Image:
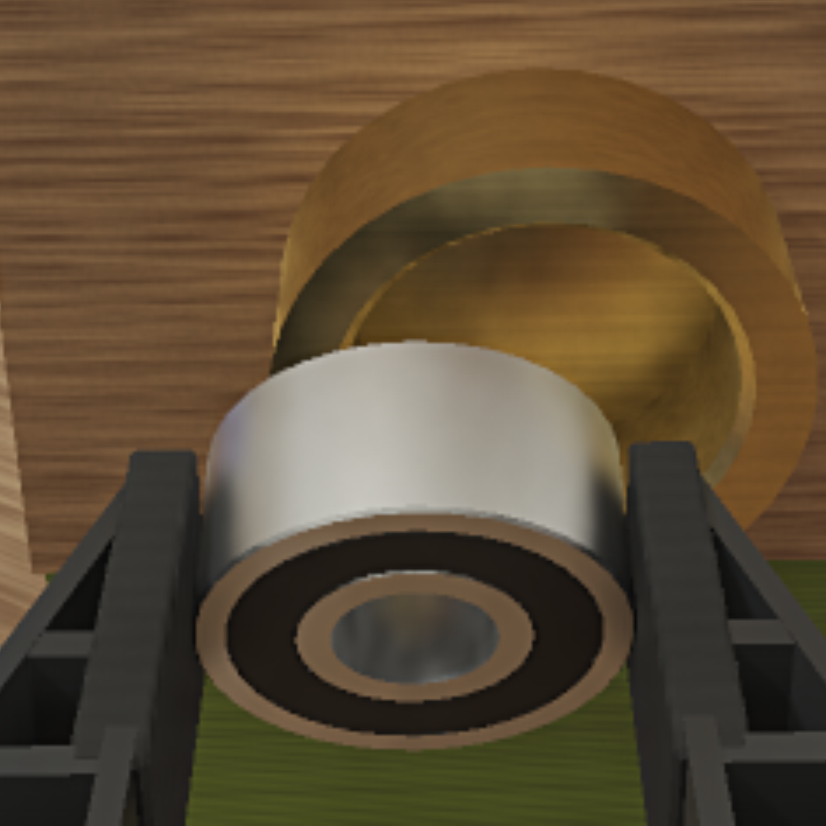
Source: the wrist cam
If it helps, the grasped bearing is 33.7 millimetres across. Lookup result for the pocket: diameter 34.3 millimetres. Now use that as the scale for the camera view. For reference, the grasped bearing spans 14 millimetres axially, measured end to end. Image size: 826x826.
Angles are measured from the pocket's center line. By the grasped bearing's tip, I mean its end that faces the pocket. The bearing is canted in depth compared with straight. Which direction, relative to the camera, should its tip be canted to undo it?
Away from the camera
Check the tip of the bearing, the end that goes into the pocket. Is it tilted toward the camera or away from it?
Toward the camera
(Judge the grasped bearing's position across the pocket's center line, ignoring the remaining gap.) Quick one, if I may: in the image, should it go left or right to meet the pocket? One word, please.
right
